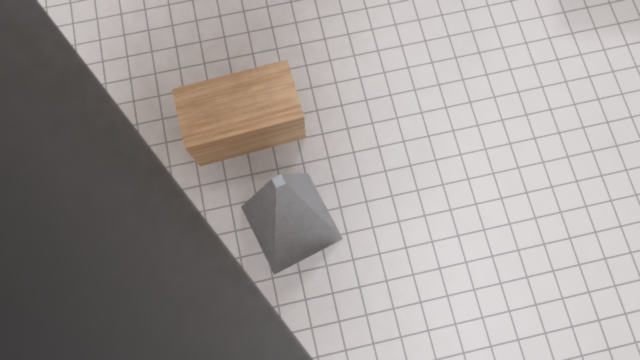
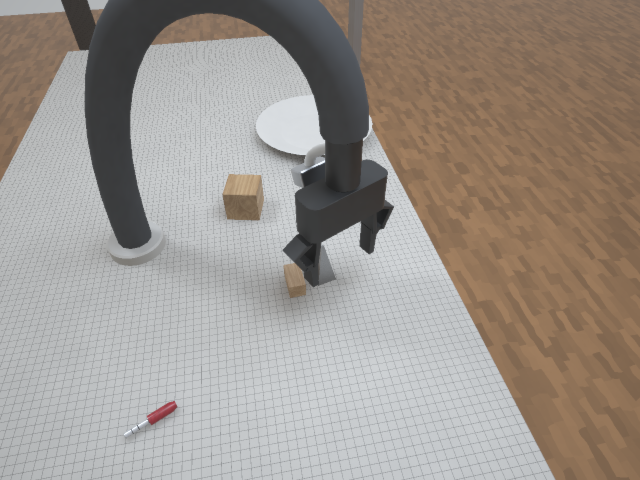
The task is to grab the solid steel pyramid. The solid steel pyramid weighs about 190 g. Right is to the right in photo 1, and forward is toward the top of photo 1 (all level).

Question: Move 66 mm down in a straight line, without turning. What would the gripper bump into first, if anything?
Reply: The table
